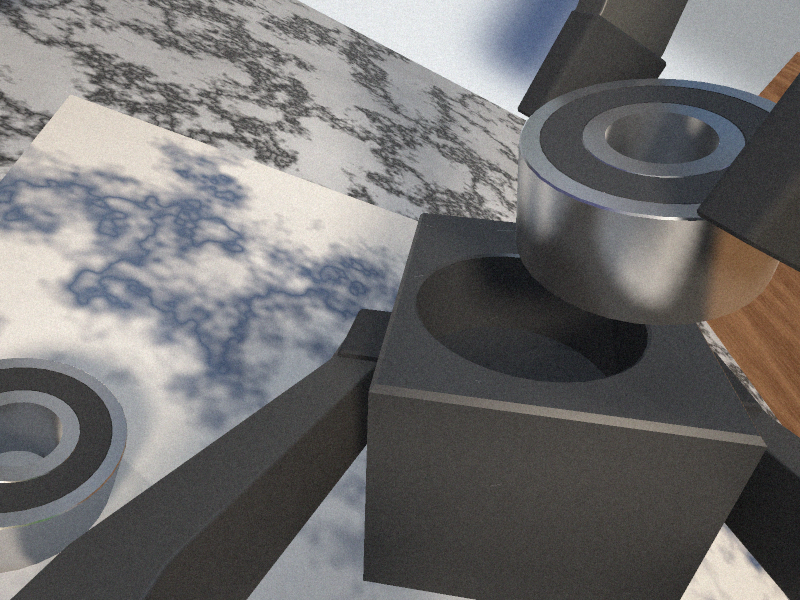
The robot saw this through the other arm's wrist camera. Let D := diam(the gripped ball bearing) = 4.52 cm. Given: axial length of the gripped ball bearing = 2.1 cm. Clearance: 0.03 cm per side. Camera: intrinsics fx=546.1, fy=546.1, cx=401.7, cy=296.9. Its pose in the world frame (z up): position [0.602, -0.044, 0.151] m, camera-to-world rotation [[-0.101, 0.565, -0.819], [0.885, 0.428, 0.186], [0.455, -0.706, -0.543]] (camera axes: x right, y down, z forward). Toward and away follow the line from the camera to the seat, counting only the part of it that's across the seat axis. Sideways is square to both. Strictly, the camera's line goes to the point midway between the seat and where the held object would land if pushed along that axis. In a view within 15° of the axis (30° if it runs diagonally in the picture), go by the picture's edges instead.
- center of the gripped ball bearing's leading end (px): x=637, y=237
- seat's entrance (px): x=529, y=306
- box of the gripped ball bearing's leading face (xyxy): [516, 173, 774, 324]
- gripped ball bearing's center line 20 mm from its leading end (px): x=659, y=141
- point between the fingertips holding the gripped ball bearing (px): x=638, y=179

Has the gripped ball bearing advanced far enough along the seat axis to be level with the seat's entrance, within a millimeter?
no
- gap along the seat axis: 15.8 mm
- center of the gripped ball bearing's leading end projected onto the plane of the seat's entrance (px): x=615, y=308
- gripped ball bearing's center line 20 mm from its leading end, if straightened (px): x=670, y=131

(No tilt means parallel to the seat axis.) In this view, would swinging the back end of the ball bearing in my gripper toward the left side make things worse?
Yes

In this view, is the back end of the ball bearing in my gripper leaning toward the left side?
Yes

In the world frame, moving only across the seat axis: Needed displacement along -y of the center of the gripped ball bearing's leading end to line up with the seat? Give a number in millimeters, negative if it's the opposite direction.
+16.3

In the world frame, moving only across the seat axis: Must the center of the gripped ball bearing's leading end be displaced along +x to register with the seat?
yes

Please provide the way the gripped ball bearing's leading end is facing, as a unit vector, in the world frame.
[-0.17, 0.54, -0.83]

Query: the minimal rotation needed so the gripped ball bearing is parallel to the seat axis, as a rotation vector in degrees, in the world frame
[-8, -12, -6]

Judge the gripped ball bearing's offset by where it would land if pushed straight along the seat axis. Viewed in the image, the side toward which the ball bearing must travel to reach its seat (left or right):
Left

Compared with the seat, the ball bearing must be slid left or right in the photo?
Left

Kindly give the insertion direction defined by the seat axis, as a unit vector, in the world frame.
[0.06, 0.41, -0.91]

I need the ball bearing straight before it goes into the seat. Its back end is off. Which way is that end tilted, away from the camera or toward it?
Toward the camera.

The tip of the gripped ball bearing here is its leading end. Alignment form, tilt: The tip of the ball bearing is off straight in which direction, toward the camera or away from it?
The tip is off straight by 15° away from the camera.

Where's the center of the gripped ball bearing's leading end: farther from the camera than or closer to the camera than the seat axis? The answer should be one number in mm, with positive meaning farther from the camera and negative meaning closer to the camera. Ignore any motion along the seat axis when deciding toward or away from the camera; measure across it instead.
+7.6

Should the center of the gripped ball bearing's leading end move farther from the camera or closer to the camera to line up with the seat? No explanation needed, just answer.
closer
